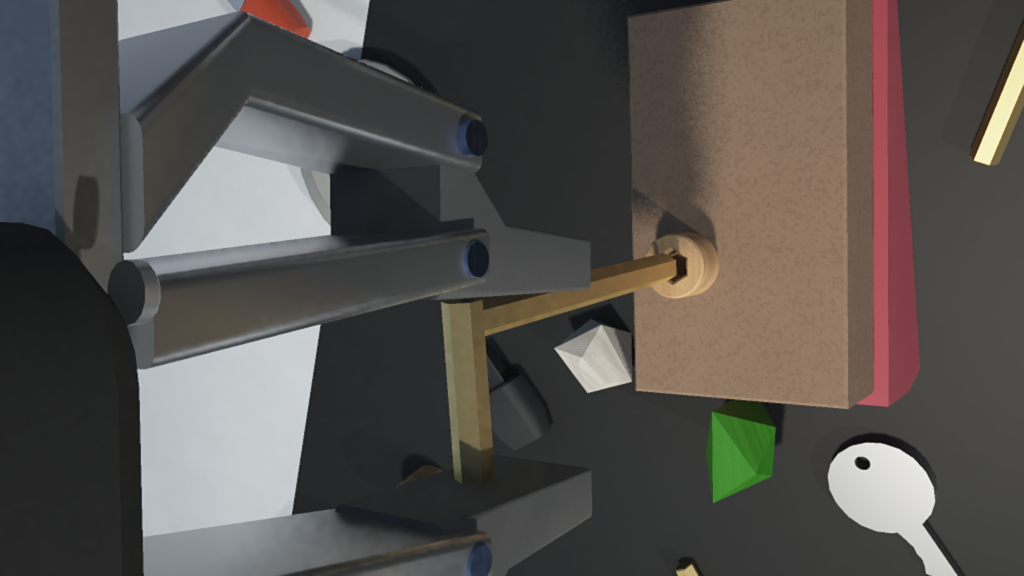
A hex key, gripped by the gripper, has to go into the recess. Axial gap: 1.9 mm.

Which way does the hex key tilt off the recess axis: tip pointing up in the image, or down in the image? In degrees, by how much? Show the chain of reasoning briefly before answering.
Tip at (665, 267)
50 mm back along its center line: (532, 303)
If it were straight, that would be at (531, 284)
The difference has a component of 18.9 px down in the image
At about 6.13 px/mm, that's 18.9 / 6.13 = 3.1 mm
Its tail end leans asin(3.1 / 50) = 4° that way, so its tip points up in the image
Answer: 4° up
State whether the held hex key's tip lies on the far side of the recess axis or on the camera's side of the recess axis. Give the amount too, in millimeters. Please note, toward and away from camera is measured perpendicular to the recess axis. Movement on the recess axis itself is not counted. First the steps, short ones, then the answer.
Tip at (665, 267), recess at (672, 266)
Gap along the axis ≈ 1.9 mm
Pushed straight in, it lands at (669, 266)
Its miss has a component of 3.3 px away from the camera
Scale that way ≈ 4.4 px/mm
Offset = 3.3 / 4.4 = 0.7 mm
Answer: 0.7 mm to the far side
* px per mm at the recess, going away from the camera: 4.4
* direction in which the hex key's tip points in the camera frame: [0.57, -0.13, 0.81]
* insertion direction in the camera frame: [0.57, -0.07, 0.82]
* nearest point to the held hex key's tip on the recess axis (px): (668, 266)
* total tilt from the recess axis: 4°
